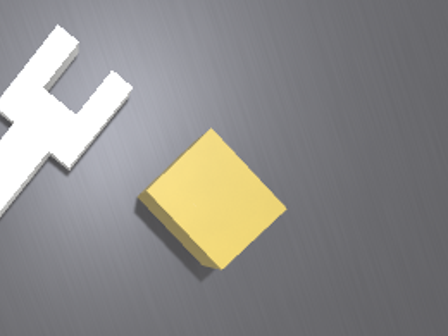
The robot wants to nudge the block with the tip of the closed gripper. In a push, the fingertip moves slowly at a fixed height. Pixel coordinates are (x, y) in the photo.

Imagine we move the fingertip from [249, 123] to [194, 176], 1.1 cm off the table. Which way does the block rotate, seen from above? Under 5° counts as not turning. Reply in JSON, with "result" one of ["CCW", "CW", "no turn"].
{"result": "CCW"}
